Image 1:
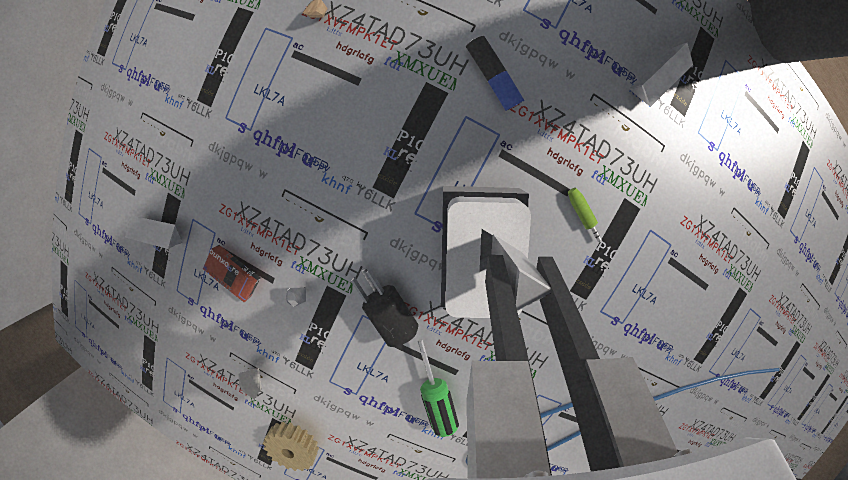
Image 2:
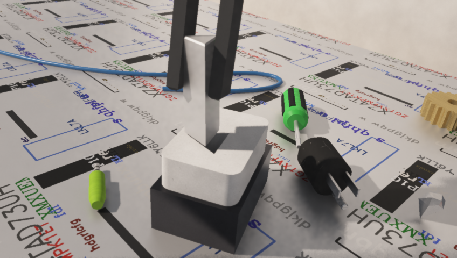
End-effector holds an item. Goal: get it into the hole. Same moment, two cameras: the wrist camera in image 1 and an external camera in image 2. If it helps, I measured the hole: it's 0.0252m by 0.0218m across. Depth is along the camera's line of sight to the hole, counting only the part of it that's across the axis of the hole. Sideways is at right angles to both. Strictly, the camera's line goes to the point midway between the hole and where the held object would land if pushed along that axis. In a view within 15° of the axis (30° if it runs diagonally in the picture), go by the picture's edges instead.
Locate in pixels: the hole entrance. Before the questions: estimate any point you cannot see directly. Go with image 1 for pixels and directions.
(493, 251)

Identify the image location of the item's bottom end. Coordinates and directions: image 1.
(501, 251)

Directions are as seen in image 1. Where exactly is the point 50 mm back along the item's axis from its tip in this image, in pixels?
(524, 284)

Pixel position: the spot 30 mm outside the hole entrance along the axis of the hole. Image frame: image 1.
(501, 268)

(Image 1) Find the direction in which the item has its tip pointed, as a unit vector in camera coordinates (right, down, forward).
[0.01, -0.25, 0.97]

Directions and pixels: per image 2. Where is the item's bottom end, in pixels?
(203, 137)

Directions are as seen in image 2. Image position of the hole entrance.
(210, 140)

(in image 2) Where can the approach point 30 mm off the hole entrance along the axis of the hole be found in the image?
(213, 92)

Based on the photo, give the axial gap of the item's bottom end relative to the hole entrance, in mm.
0.7 mm

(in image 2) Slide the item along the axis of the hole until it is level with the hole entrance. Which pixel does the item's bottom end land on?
(203, 138)

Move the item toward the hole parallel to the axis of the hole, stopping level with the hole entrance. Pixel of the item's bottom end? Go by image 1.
(501, 251)

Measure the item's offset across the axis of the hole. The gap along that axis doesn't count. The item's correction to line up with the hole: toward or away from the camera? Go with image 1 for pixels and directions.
Toward

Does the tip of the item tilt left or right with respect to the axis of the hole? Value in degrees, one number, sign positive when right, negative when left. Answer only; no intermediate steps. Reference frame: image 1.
-3

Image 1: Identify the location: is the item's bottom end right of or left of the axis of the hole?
right

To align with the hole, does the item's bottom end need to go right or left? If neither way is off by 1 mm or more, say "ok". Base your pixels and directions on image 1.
left

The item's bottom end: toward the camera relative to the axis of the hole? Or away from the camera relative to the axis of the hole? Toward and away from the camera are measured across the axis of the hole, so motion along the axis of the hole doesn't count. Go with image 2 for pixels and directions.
away

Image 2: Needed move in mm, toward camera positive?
1.8 mm
